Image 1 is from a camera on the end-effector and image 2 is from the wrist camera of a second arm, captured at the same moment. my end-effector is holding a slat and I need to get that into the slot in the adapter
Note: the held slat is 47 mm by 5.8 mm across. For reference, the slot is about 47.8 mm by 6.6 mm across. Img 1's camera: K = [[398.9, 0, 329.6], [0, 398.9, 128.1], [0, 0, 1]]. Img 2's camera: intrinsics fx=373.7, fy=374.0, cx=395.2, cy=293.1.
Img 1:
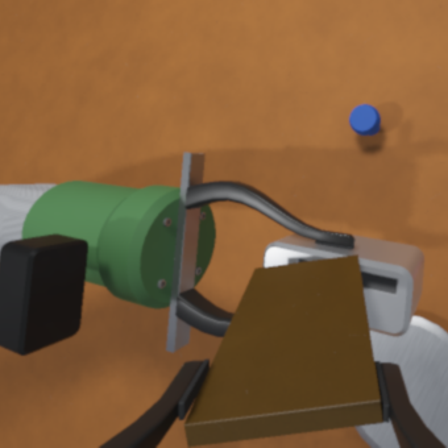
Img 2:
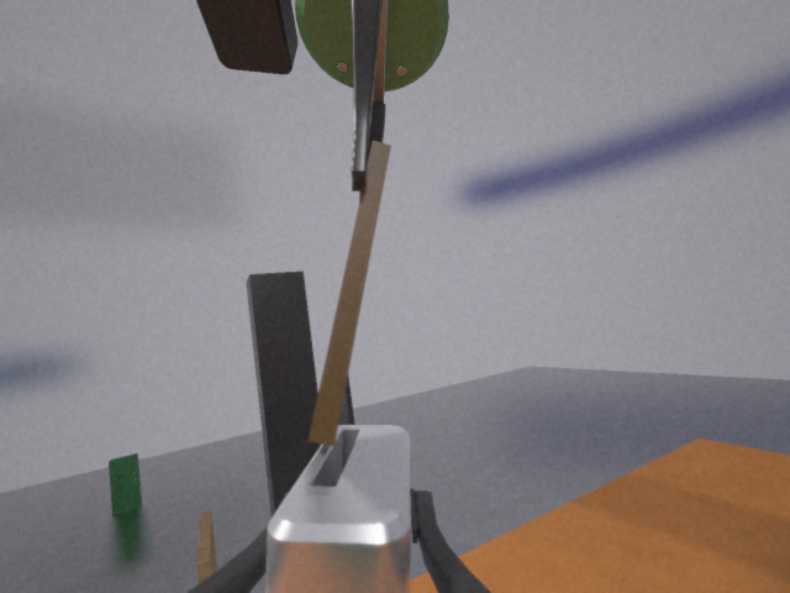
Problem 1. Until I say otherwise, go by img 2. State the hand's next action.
Tilt the slat's rear end 11 degrees to the left and 18 degrees toward the viewer, pivoting on its tip. Turn it 12 degrees clockwise, as seen from its rear end. Move the slat 6 mm to the right and 15 mm away from the viewer. Then push it straight in.
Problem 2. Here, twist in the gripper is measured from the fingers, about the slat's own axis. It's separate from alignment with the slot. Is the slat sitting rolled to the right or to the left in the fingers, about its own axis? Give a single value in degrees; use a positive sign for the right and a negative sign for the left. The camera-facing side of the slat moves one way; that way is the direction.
8
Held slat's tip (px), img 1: (307, 267)
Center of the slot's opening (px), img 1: (344, 276)
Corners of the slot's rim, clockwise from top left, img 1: (298, 259), (397, 279), (395, 294), (296, 272)
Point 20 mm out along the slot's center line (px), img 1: (330, 289)
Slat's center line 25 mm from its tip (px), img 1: (303, 294)
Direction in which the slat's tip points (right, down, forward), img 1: [0.01, -0.08, 1.00]
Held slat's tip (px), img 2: (319, 442)
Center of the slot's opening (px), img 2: (339, 451)
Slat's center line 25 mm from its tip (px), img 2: (337, 354)
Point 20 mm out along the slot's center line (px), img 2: (340, 386)
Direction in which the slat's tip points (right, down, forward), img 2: [-0.14, 0.91, -0.39]
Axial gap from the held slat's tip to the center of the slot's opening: 8 mm
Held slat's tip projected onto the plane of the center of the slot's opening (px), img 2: (319, 471)
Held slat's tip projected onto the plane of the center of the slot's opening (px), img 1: (313, 263)
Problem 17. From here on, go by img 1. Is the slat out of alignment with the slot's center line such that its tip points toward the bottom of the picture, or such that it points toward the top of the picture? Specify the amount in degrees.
9 degrees up
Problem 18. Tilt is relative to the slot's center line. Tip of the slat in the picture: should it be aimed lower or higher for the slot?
lower
